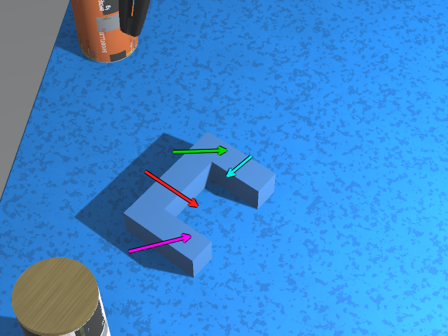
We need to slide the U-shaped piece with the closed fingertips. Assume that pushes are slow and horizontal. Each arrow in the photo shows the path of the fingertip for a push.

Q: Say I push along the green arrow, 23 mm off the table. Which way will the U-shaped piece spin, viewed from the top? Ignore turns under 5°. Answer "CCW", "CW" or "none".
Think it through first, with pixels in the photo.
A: The push goes from (174, 152) to (225, 150).
In the photo, it goes mostly right.
The center of mass is at (194, 197). Projected to the push's height, it's at (194, 192).
The push's line passes above the center of mass.
Pushing right, above the center of mass, turns it clockwise.
Answer: CW
